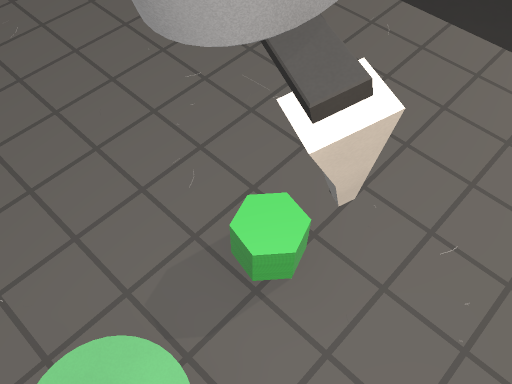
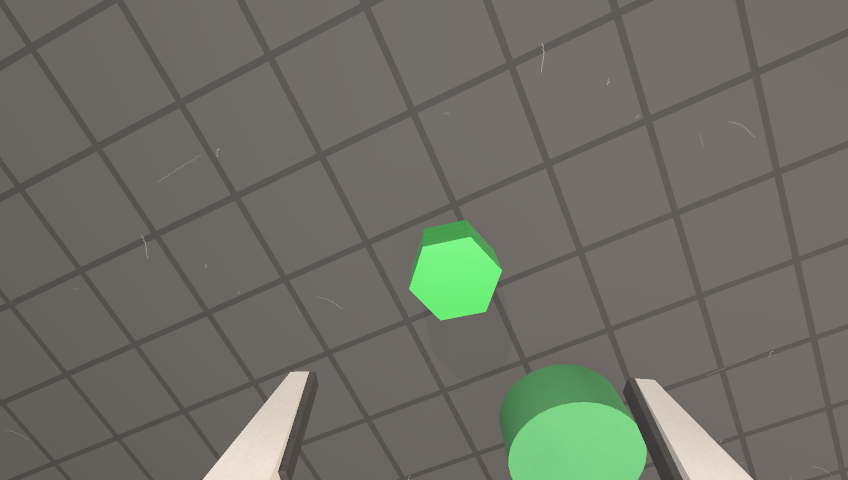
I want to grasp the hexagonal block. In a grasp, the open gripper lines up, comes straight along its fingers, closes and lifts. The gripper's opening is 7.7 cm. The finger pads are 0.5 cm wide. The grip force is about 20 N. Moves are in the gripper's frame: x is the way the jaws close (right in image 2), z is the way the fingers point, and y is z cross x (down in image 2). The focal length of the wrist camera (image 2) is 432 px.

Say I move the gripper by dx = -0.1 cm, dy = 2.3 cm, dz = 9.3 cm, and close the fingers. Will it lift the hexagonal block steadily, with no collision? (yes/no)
yes
